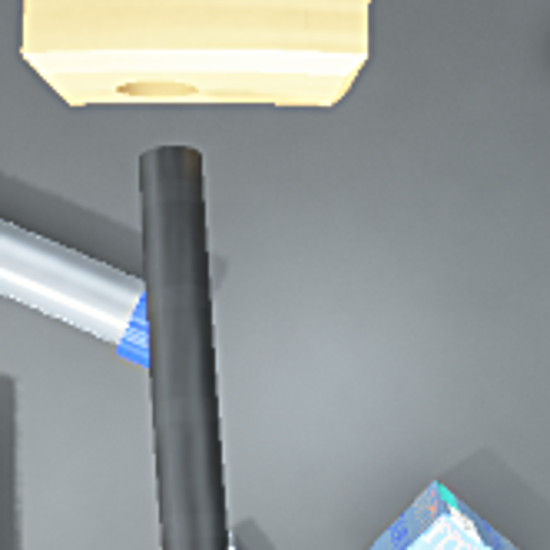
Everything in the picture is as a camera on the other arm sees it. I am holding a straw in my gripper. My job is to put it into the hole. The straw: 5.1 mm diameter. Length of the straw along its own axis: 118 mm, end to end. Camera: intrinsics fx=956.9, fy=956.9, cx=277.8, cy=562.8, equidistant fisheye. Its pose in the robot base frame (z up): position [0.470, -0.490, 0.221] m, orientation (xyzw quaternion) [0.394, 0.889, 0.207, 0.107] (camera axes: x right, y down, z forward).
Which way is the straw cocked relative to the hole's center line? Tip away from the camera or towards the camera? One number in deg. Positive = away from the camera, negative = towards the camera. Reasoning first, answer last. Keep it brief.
If it were straight, the straw would be seen about 82° from end-on
It's seen about 66° from end-on
Its rear end leans 82 - 66 = 16° towards the camera, so its tip points away from the camera
Answer: 16
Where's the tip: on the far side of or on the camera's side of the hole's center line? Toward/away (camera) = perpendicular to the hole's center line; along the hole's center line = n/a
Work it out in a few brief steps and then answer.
Tip at [170, 158], hole at [156, 89]
Gap along the axis ≈ 6.5 mm
Pushed straight in, it lands at [172, 81]
Its miss has a component of 8.3 px towards the camera
Scale that way ≈ 2.49 px/mm
Offset = 8.3 / 2.49 = 3.3 mm
Answer: camera's side
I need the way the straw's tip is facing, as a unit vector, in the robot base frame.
[-0.60, -0.66, -0.44]
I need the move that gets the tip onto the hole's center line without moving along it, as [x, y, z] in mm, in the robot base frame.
[1.6, -0.9, -3.1]
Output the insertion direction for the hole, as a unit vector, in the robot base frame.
[-0.74, -0.64, -0.19]
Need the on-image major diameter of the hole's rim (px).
82 px
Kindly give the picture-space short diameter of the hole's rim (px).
17 px
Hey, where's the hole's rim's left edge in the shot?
[115, 89]
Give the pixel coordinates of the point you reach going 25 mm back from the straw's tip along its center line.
[189, 463]
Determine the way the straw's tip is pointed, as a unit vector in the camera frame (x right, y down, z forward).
[-0.08, -1.00, -0.01]
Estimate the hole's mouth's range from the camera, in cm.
8.4 cm
